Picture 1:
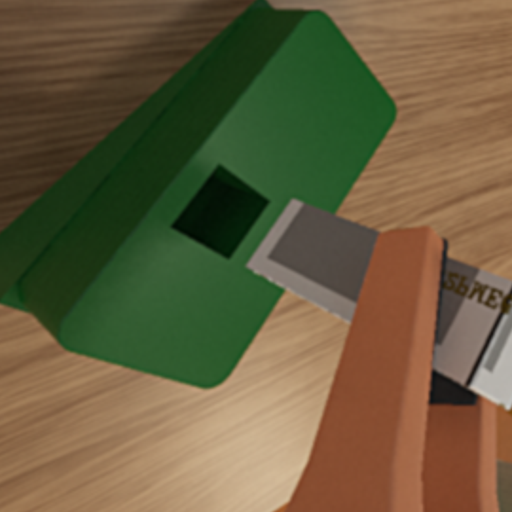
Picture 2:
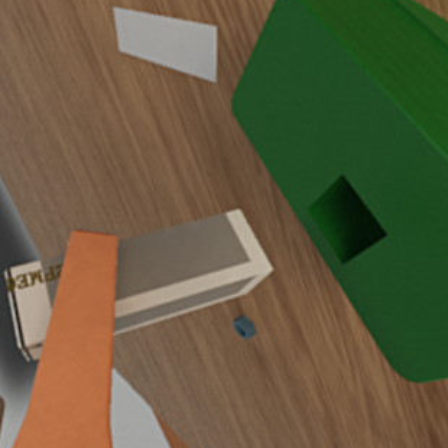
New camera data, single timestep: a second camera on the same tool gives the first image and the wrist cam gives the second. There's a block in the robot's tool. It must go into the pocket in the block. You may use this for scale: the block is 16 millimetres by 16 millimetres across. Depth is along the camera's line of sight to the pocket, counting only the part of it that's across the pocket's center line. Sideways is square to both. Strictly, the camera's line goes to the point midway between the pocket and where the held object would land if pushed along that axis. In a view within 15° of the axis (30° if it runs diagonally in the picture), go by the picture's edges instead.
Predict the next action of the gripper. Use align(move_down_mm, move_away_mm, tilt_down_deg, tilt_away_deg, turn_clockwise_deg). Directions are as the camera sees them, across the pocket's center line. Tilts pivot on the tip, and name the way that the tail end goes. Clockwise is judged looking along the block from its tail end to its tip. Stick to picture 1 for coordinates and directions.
align(-0.7, 0.7, 0, 0, 0)

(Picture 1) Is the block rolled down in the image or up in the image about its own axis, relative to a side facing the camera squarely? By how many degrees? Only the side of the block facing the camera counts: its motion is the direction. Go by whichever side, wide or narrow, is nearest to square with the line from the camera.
Up, 7°
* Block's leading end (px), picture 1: [294, 248]
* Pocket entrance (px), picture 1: [224, 213]
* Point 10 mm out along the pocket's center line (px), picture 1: [246, 223]
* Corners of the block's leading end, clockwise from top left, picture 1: [291, 198], [336, 233], [297, 295], [244, 265]
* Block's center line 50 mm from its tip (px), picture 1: [483, 335]
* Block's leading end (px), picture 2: [244, 252]
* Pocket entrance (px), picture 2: [342, 220]
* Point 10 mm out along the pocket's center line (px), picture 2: [311, 229]
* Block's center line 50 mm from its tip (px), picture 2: [44, 309]
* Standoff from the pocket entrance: 29.9 mm
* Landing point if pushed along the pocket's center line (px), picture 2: [343, 224]
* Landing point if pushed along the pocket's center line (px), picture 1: [220, 214]

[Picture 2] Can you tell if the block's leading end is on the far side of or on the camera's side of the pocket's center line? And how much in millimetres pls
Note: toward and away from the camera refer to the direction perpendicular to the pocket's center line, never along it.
Far side, 0.4 mm
